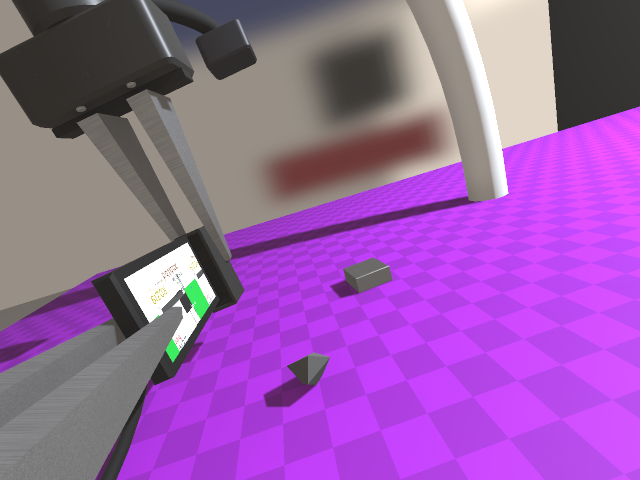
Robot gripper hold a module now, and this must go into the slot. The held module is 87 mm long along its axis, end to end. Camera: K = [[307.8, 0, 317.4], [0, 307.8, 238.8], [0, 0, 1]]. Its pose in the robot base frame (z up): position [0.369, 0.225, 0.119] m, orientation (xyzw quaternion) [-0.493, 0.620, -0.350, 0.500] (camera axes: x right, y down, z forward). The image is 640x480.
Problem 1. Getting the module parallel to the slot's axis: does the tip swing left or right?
Right

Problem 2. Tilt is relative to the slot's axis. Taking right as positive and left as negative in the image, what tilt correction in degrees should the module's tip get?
5.1°

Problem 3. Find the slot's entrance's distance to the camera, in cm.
22.8 cm

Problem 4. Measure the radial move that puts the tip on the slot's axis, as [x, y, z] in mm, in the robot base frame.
[-0.3, 0.0, -4.8]

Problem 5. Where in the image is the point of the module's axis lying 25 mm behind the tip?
[185, 282]

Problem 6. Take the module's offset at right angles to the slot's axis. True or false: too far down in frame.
False

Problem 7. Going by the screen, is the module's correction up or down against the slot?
The correction is down on the screen.

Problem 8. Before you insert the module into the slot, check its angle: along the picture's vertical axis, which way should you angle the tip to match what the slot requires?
Up

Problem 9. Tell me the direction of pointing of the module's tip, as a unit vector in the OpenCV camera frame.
[-0.10, -0.17, 0.98]

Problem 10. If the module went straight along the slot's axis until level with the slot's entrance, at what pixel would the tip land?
[203, 265]

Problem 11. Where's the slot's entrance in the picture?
[206, 272]

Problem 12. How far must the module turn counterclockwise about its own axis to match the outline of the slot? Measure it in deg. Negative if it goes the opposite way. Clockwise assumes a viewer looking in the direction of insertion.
+0.3

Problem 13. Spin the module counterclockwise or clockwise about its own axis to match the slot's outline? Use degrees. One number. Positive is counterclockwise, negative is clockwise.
+0.3

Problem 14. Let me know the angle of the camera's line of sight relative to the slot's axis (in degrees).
26.0

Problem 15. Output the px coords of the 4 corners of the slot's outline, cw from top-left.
[178, 241], [197, 233], [232, 301], [214, 309]

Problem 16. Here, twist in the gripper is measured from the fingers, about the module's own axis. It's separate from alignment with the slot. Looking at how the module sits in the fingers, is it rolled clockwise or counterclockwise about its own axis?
Counterclockwise

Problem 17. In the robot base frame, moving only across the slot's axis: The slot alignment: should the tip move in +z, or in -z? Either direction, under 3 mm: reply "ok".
-z

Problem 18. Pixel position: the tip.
[197, 270]

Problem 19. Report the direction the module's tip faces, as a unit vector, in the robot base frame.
[0.99, 0.11, -0.06]

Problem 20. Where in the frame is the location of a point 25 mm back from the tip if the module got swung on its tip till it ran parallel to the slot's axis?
[181, 283]
